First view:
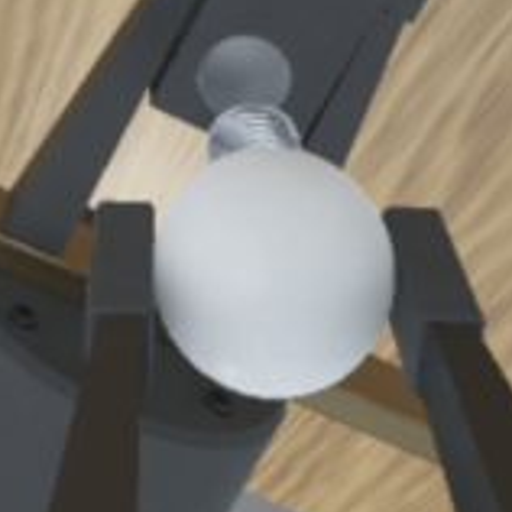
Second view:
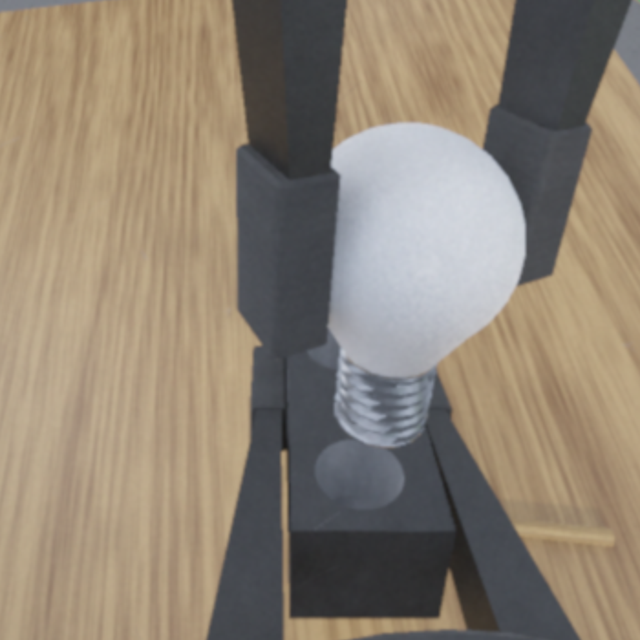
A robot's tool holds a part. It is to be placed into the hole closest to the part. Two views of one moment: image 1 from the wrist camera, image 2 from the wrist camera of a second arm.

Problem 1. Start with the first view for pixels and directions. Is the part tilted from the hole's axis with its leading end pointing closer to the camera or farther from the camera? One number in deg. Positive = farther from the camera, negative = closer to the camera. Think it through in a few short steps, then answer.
If it were straight, the part would be seen about 27° from end-on
It's seen about 29° from end-on
Its tail end leans 29 - 27 = 2° farther from the camera, so its leading end points closer to the camera
Answer: -2
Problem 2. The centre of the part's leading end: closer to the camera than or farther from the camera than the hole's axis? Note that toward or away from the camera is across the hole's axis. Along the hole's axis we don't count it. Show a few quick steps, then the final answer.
The first view: leading end at [252, 142], hole at [244, 79]
The second view: leading end at [379, 415], hole at [359, 472]
Let g be the gap along the axis, d the offset away from the first view's camera, and s the offset to the right in the first view
s ≈ -0.4 mm
In the first view it looks 9.3 mm out along the axis: 0.4 g + 0.92 d = 9.3
In the second view it looks 8.5 mm out along the axis: 0.68 g - 0.49 d + 0.54 s = 8.5
Solving: g = 15.3 mm, d = 3.5 mm
Answer: Farther
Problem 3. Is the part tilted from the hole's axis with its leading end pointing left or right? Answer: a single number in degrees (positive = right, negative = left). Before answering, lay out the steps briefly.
Leading end at [252, 142]
30 mm back along its center line: [271, 261]
If it were straight, that would be at [272, 251]
The difference has a component of 3.0 px left
At about 8.1 px/mm, that's 3.0 / 8.1 = 0.4 mm
Its tail end leans asin(0.4 / 30) = 1° that way, so its leading end points right
Answer: 1
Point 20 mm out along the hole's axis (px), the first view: [254, 134]
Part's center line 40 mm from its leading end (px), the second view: [412, 177]
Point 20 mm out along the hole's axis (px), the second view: [367, 377]
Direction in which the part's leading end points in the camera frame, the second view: [-0.03, 0.88, 0.48]
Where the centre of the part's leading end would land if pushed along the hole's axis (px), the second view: [372, 487]
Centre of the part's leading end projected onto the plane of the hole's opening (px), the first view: [245, 99]
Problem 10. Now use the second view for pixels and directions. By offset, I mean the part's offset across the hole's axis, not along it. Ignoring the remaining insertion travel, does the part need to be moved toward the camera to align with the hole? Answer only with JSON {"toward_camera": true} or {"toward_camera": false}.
{"toward_camera": false}
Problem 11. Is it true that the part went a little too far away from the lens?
No
